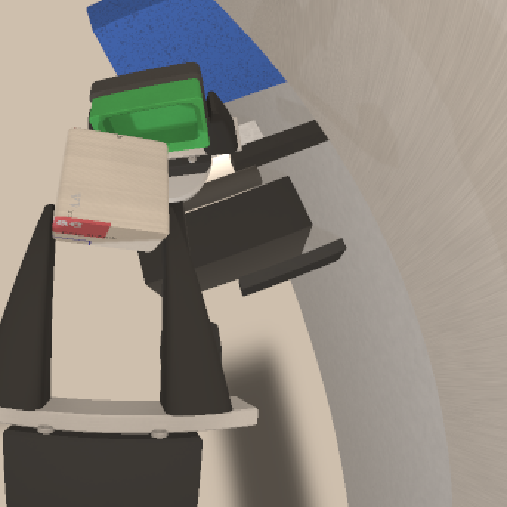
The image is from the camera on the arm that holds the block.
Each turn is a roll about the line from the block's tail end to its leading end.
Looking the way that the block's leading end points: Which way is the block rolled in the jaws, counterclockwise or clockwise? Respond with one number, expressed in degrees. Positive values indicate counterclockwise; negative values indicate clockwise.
-12
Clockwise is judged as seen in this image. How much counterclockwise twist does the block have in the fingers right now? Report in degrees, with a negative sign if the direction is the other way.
-12
